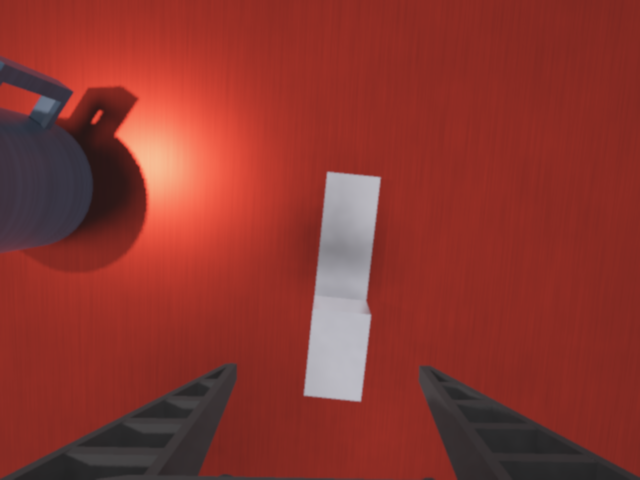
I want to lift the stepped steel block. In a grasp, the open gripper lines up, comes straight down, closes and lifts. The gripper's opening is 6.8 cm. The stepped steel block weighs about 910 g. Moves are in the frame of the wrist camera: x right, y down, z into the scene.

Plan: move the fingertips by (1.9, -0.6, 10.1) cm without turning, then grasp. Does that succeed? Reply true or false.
true
